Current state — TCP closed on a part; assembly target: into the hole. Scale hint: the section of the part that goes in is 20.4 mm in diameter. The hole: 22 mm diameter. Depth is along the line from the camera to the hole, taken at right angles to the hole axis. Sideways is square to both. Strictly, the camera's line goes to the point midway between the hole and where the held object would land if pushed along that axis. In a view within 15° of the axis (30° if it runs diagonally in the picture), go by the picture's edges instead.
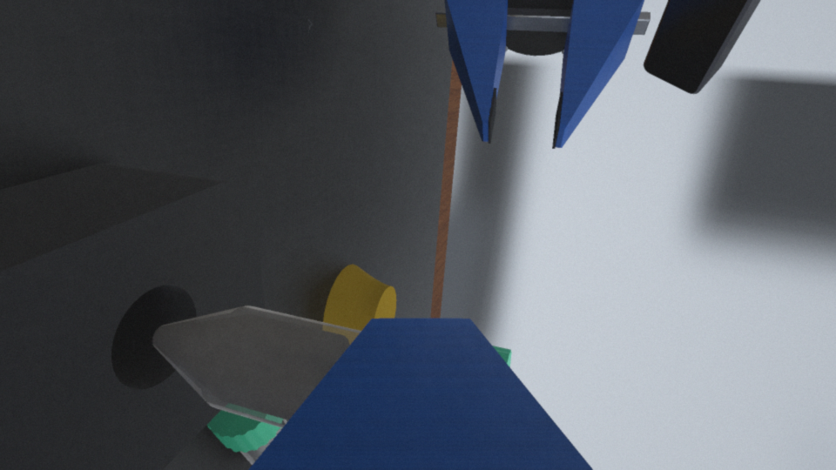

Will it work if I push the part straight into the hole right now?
Yes. It's lined up and straight, so slide it straight in.
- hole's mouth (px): [158, 336]
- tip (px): [162, 336]
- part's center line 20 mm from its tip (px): [244, 357]
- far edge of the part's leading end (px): [170, 338]
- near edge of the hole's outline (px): [118, 325]
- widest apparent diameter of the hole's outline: 112 px
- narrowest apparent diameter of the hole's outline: 74 px
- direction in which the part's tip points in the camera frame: [-0.95, -0.16, 0.26]
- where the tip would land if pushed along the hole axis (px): [158, 335]
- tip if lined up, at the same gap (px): [162, 337]
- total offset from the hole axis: 0 mm
